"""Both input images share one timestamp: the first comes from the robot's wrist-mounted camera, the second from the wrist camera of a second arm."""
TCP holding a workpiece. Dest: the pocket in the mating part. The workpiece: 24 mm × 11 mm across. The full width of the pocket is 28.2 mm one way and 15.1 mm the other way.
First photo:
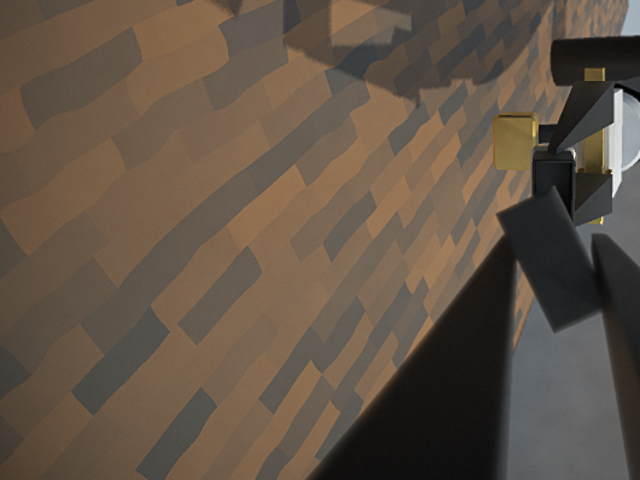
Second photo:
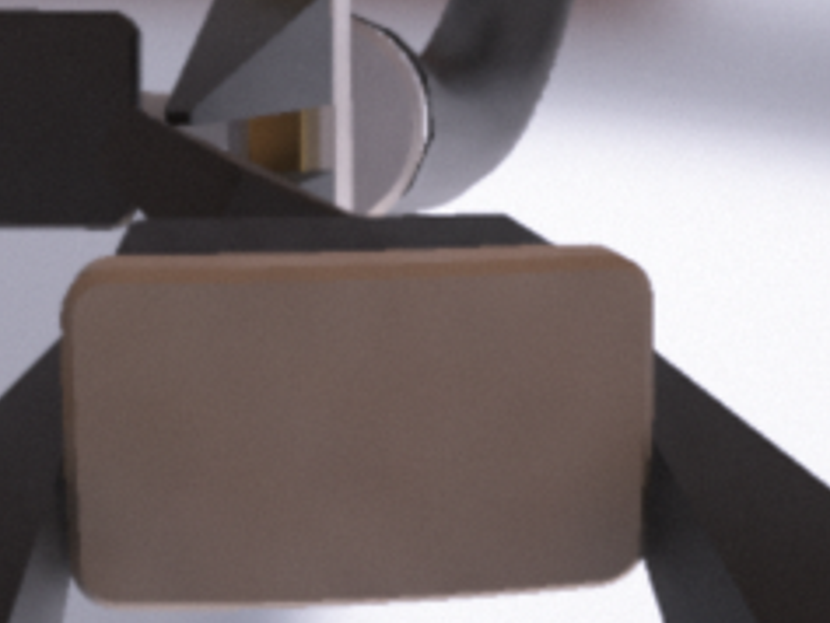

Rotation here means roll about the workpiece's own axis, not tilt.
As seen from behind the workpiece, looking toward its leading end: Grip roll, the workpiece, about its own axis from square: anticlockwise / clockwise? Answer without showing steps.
anticlockwise

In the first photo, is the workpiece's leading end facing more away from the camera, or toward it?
away

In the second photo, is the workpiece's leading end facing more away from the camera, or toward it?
toward
